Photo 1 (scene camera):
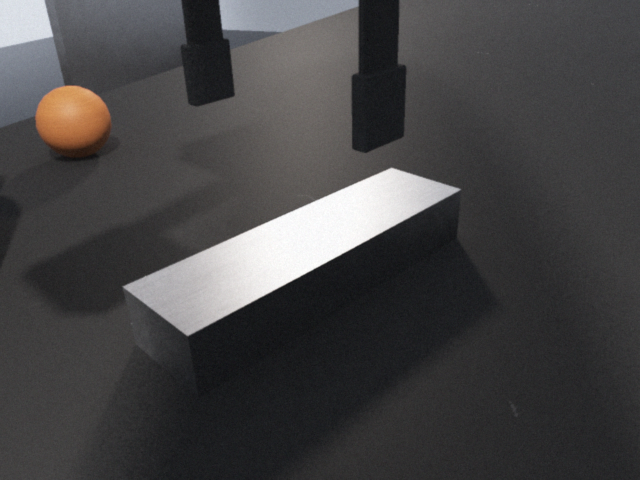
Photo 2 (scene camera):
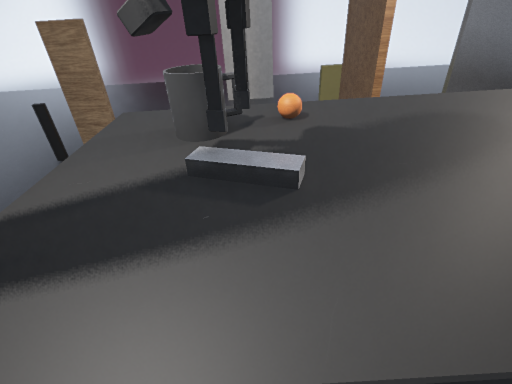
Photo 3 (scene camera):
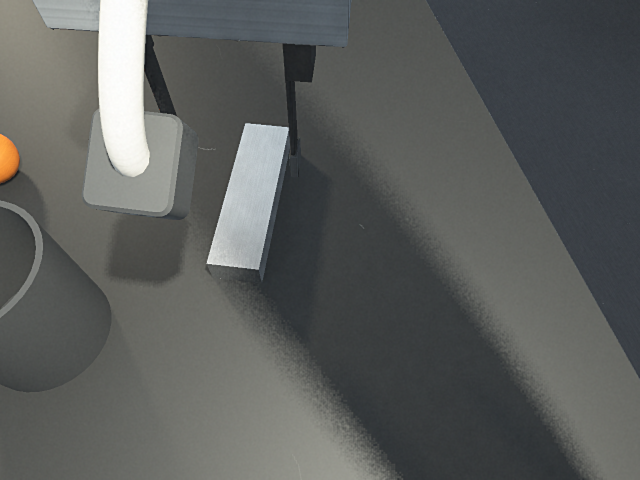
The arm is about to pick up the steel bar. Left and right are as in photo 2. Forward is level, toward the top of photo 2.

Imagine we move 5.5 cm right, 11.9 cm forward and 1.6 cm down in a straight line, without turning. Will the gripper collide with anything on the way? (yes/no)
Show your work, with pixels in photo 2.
Path of the gripper's tip: [231, 118] to [277, 101]
Height above the table: 6.5 cm to 4.9 cm
Nothing is in the way.
Answer: no
